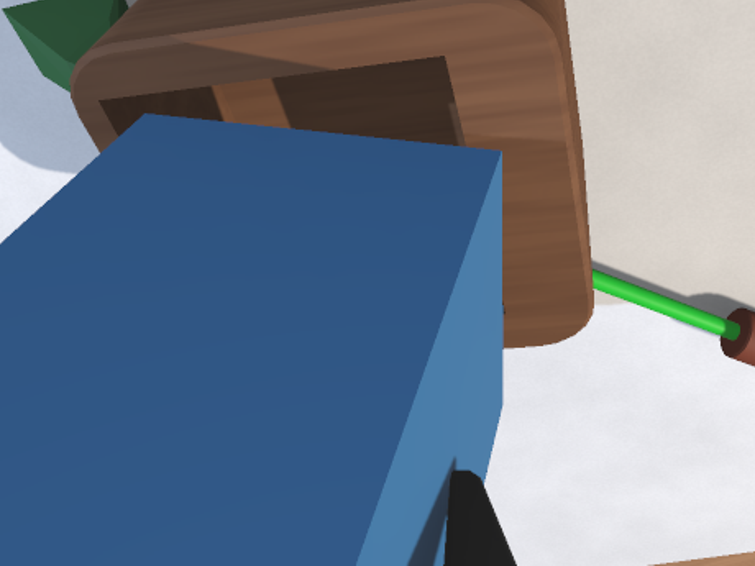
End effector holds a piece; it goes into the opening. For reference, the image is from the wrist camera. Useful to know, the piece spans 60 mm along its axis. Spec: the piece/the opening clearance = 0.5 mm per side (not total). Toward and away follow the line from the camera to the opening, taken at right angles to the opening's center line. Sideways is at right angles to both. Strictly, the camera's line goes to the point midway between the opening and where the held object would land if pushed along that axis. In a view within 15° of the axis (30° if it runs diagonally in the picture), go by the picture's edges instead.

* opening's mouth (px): (321, 217)
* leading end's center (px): (340, 271)
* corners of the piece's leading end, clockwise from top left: (145, 113), (501, 150), (503, 403), (222, 359)
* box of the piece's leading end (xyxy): [145, 113, 503, 403]
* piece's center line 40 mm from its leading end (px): (209, 514)
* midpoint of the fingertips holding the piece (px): (215, 478)
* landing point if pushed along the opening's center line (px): (351, 231)
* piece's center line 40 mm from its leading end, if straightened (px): (264, 526)
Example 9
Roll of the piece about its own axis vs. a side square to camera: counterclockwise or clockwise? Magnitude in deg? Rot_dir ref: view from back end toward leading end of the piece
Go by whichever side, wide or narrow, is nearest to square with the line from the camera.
counterclockwise, 27°
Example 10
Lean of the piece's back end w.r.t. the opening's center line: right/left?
left
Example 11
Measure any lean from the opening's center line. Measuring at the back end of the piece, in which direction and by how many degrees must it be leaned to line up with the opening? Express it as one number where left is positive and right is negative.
-9°
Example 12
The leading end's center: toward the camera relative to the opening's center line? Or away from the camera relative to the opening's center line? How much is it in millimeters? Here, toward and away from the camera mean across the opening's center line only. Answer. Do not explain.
away, 1.0 mm
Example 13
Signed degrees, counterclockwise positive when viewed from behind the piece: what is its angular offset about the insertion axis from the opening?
-9
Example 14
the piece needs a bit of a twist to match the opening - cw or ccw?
ccw
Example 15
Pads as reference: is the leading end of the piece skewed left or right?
right
